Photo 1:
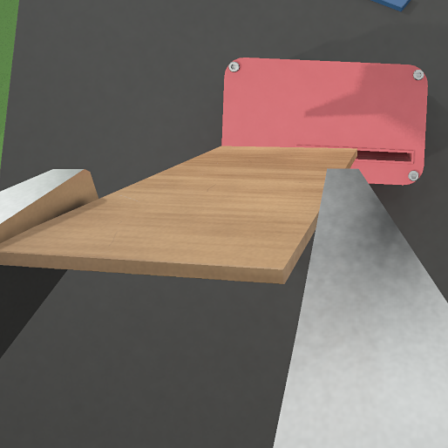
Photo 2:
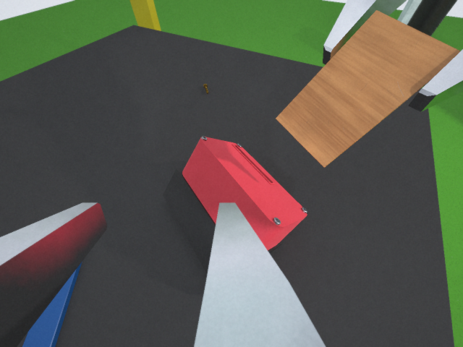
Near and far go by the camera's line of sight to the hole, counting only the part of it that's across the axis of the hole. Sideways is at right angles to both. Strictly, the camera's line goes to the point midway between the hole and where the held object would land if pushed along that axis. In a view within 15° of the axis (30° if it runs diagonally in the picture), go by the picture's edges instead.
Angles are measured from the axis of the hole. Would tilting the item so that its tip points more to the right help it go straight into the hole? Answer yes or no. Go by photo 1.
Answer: no

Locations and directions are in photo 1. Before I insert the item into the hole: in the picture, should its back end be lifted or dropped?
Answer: Lifted

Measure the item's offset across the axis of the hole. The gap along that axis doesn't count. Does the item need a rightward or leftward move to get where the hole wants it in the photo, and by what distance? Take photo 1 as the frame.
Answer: Rightward, 27.9 mm

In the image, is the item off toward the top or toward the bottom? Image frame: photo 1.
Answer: Top

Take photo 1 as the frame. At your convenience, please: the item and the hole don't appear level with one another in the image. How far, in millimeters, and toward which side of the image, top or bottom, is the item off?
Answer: Toward the top, 8.2 mm

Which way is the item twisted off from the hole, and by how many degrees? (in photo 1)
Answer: Counterclockwise, 3°

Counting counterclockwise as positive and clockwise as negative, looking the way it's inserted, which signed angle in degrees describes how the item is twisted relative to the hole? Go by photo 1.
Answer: 3°

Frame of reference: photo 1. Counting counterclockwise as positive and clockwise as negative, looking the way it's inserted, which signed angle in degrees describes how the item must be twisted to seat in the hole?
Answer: -3°
